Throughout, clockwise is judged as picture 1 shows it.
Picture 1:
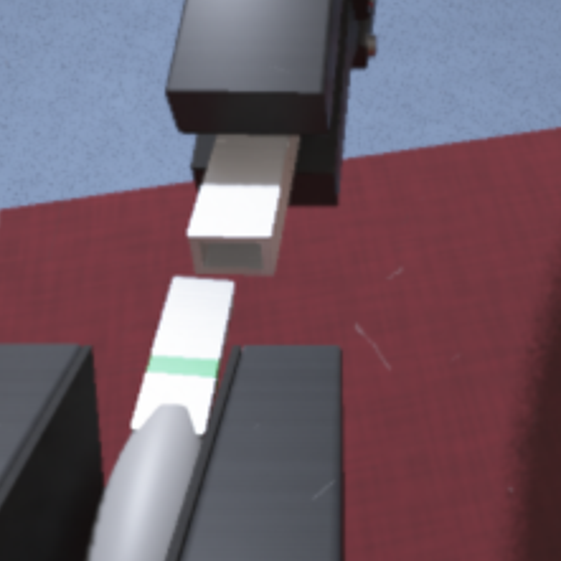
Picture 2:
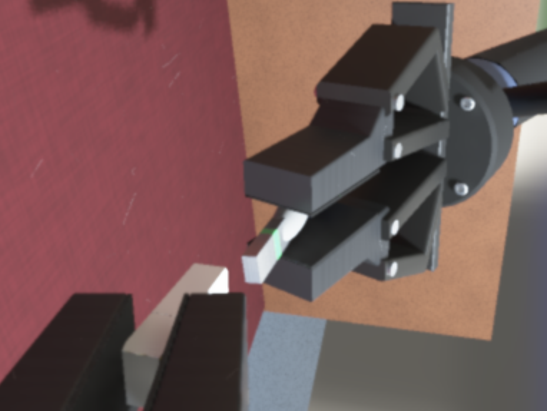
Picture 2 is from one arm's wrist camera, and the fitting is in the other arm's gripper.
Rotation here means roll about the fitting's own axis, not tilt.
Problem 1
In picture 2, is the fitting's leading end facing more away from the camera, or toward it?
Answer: Toward
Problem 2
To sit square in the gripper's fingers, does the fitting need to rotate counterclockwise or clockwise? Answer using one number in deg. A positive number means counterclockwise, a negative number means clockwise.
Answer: 6.3
